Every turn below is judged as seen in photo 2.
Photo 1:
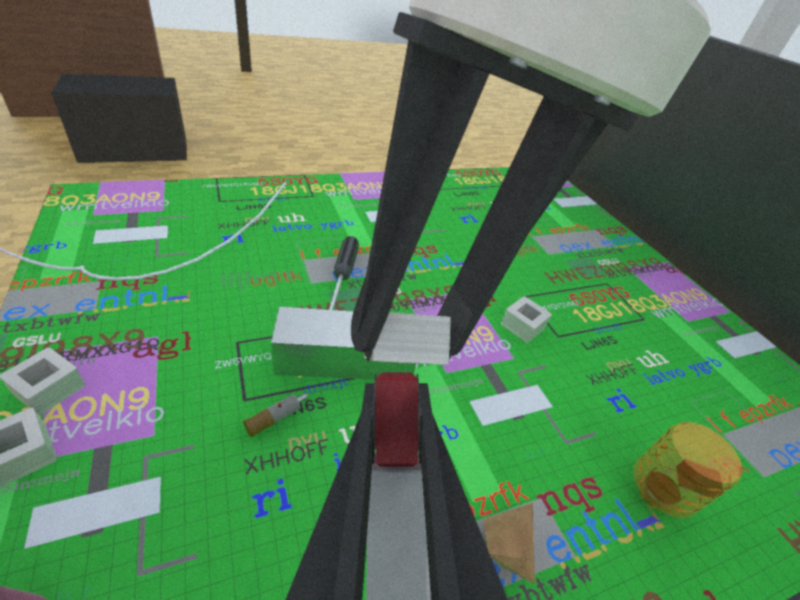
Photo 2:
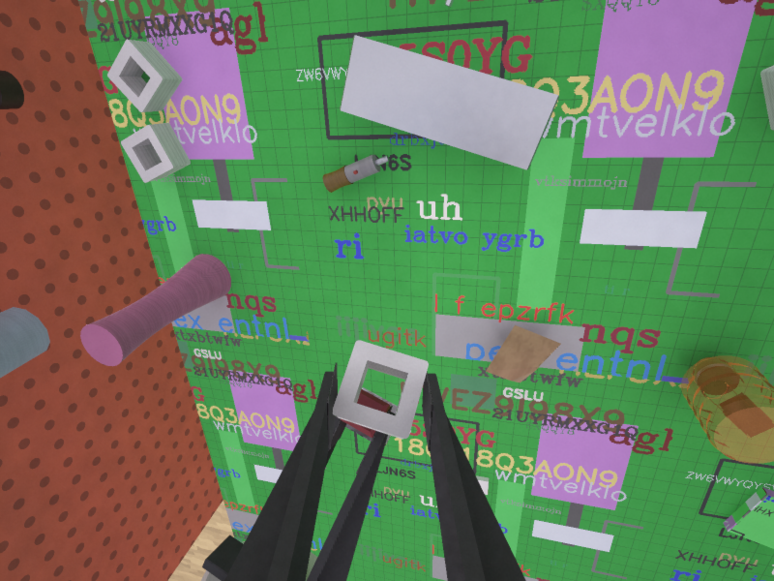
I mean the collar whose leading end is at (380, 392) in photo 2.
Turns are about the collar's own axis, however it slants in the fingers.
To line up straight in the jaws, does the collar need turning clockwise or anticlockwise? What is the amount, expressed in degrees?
16.4° anticlockwise
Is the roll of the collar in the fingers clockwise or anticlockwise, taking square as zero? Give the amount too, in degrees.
16.4° clockwise
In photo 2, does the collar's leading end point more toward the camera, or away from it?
away
